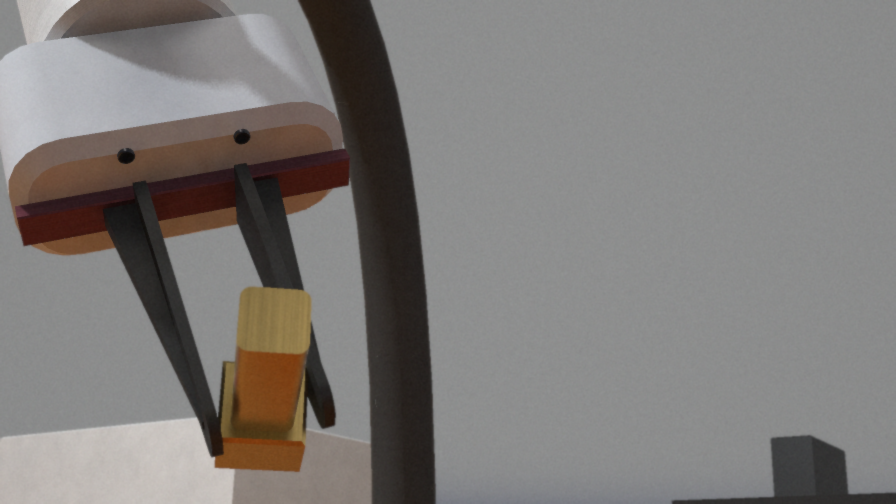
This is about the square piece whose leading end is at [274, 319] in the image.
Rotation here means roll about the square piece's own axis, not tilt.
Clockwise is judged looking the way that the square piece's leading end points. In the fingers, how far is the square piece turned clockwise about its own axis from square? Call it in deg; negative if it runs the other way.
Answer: -18
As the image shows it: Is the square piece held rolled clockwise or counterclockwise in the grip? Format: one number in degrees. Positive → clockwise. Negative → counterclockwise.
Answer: 18
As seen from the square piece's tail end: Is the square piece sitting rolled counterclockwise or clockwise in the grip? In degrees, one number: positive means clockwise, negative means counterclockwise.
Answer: -18
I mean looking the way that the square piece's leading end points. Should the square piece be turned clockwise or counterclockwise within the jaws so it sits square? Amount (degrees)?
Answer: 18° clockwise
